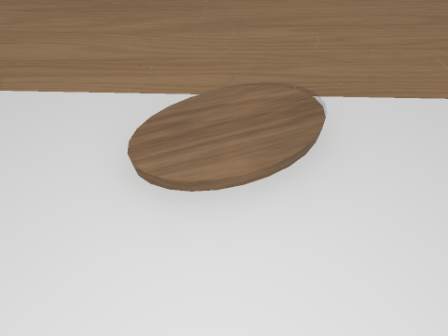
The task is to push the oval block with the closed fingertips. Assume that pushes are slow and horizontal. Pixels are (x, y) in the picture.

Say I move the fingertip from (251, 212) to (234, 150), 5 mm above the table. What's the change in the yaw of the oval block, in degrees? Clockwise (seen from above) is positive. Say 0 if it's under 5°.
0
